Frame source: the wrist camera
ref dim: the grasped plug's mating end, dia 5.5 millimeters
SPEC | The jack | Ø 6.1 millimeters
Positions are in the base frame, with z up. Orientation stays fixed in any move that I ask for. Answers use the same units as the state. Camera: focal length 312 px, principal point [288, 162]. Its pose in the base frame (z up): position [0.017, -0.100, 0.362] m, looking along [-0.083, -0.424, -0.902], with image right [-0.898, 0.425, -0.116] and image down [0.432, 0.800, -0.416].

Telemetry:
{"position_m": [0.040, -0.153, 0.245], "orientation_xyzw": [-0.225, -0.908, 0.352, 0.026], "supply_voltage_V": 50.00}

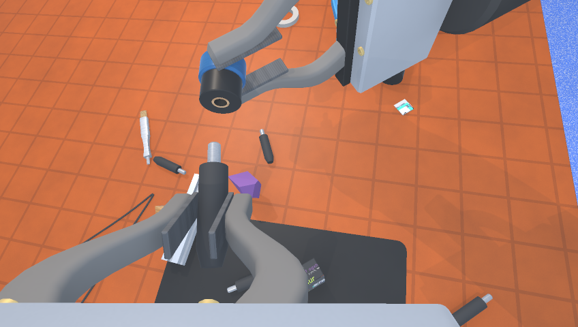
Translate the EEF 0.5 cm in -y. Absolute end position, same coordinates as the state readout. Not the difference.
[0.040, -0.158, 0.245]
